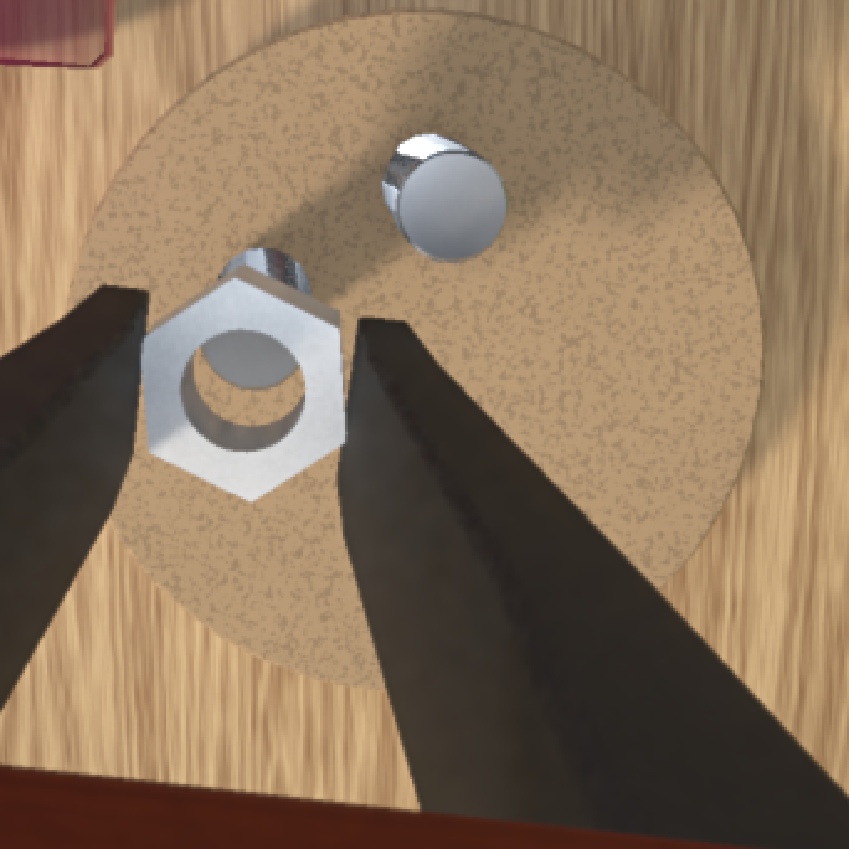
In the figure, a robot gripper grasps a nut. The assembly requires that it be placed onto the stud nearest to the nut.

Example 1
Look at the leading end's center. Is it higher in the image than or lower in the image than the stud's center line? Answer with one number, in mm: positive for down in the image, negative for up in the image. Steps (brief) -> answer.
Leading end at (251, 368), stud at (254, 337)
Gap along the axis ≈ 0.7 mm
Pushed straight on, it lands at (251, 367)
Its miss has a component of 30.6 px down in the image
Scale that way ≈ 7.03 px/mm
Offset = 30.6 / 7.03 = 4.4 mm
Final answer: 4.4

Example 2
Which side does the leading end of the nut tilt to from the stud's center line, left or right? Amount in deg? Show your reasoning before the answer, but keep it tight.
Leading end at (251, 368)
10 mm back along its center line: (245, 385)
If it were straight, that would be at (247, 386)
The difference has a component of 2.2 px left
At about 7.62 px/mm, that's 2.2 / 7.62 = 0.3 mm
Its rear end leans asin(0.3 / 10) = 2° that way, so its leading end points right
Final answer: Right, 2°

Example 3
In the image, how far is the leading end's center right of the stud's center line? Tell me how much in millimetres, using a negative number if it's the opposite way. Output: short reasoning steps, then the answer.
Leading end at (251, 368), stud at (254, 337)
Gap along the axis ≈ 0.7 mm
Pushed straight on, it lands at (251, 367)
Its miss has a component of 2.7 px left
Scale that way ≈ 7.2 px/mm
Offset = 2.7 / 7.2 = 0.4 mm
Final answer: -0.4

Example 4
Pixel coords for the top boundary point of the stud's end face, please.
(253, 285)

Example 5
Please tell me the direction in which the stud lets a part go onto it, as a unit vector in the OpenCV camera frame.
[0.02, -0.17, 0.99]

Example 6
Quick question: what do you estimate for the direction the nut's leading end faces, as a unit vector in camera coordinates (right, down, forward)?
[0.05, -0.14, 0.99]

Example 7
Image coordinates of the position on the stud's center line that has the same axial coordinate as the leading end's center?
(253, 338)
